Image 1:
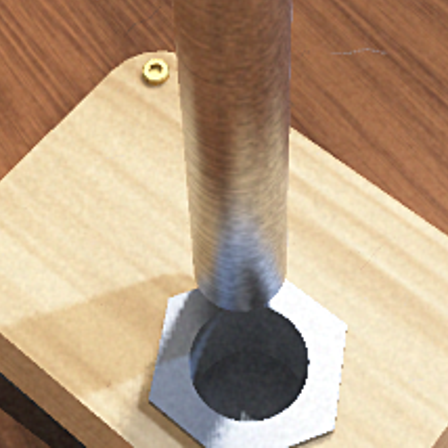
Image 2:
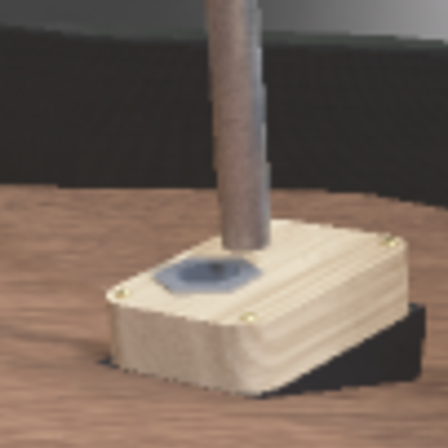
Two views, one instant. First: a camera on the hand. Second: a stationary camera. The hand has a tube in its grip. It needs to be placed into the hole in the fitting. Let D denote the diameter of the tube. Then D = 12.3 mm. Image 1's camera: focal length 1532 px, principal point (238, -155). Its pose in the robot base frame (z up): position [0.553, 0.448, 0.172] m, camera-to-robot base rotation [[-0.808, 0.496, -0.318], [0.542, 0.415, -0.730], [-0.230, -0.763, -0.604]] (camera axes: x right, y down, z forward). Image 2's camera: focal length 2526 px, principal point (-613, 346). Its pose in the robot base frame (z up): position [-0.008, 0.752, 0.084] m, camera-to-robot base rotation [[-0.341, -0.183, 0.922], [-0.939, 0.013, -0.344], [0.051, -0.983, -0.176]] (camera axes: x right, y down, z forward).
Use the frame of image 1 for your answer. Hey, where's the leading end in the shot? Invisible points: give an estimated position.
(240, 266)

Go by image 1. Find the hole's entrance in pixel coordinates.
(249, 361)

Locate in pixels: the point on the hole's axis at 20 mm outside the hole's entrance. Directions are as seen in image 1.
(248, 295)

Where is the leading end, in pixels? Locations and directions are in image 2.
(246, 244)

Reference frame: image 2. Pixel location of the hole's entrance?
(207, 273)

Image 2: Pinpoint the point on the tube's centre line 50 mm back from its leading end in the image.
(234, 56)

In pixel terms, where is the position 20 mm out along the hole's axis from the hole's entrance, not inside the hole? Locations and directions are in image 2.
(201, 200)

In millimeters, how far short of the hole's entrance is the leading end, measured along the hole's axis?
7 mm

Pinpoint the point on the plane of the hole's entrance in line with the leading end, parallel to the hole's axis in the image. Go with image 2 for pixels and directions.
(248, 268)

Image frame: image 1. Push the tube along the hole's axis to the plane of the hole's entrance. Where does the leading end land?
(240, 288)

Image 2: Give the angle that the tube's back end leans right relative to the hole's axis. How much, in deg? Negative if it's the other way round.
1

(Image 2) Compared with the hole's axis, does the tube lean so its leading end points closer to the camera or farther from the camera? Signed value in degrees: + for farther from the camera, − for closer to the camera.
0

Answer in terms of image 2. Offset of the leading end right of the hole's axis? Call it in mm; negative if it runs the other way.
10

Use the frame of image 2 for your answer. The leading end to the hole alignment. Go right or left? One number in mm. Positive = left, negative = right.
10

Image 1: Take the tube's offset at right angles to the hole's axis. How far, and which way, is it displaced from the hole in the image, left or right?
1 mm left
